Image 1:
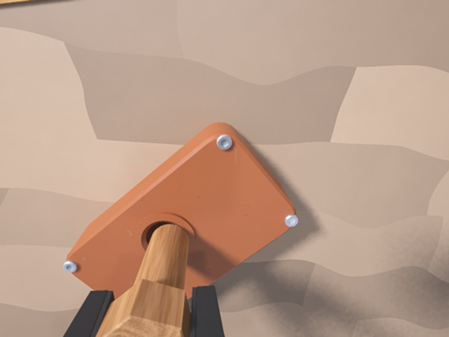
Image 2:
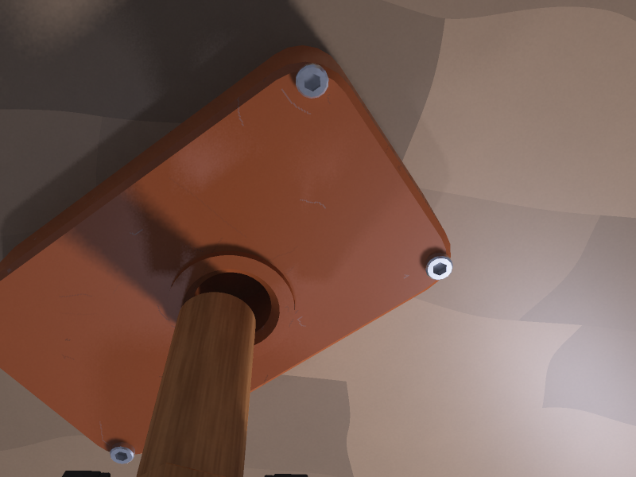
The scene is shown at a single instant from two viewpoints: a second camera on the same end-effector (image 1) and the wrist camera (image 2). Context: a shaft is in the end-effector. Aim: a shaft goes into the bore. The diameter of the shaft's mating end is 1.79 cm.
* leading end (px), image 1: (170, 241)
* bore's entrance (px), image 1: (164, 240)
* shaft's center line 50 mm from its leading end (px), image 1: (150, 324)
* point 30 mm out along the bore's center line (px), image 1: (154, 287)
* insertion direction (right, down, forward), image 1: [-0.05, -0.36, 0.93]
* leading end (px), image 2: (217, 322)
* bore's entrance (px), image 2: (231, 310)
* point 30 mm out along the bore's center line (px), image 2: (216, 401)
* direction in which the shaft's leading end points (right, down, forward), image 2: [-0.04, -0.55, 0.84]
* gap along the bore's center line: 2.8 mm
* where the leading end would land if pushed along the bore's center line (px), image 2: (218, 315)
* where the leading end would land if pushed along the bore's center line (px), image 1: (170, 238)
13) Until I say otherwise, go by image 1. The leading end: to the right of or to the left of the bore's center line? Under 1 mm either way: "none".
right
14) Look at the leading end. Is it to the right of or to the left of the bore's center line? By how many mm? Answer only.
right, 2.6 mm
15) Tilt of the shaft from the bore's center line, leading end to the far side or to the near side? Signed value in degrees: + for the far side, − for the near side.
6
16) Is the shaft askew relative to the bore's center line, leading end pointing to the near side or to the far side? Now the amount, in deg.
far side, 6 deg
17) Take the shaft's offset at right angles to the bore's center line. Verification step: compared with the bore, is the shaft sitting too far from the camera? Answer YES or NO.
NO
